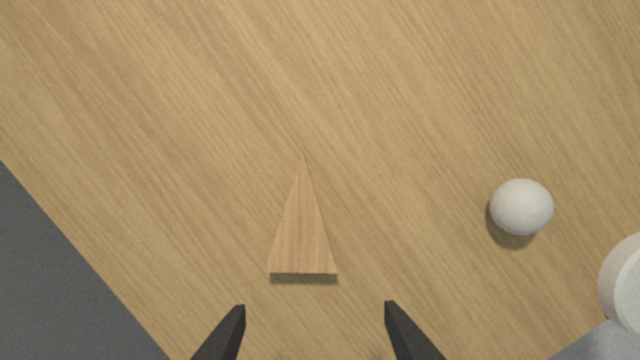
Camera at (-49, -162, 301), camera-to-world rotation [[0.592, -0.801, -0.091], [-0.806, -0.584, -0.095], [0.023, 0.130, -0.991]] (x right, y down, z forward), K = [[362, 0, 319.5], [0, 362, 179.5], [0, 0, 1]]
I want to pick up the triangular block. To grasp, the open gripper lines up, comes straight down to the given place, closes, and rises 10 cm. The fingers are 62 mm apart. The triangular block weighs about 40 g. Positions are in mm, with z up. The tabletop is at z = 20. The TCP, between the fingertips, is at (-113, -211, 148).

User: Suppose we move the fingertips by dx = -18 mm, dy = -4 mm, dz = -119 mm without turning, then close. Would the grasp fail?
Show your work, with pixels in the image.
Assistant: Open fingertips: (264, 259) and (343, 257)
Their height above the table: 9 mm
Way in: clear.
The fingers overlap it by 20 mm from their tips.
Width at the pads: 53 mm
Once gripped, the pads press on it head-on.
Weight: about 40 g
Center of mass: (302, 228), 27 mm horizontally from the middle of where it's gripped
The pads can hold that.
Answer: No.

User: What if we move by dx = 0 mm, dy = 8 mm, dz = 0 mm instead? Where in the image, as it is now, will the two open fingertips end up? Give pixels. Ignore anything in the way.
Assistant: (231, 305) and (370, 301)
